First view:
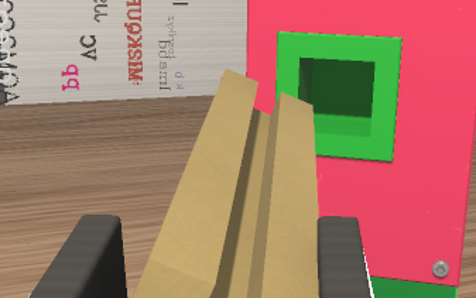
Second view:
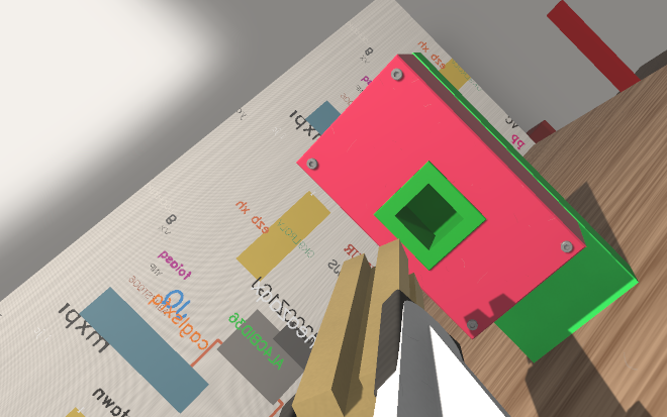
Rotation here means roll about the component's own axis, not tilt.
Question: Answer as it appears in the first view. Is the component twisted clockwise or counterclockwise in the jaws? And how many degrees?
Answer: Clockwise, 23.8°
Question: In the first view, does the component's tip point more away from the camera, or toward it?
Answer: Away
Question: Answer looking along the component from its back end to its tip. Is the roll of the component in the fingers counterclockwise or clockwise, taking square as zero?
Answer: Clockwise
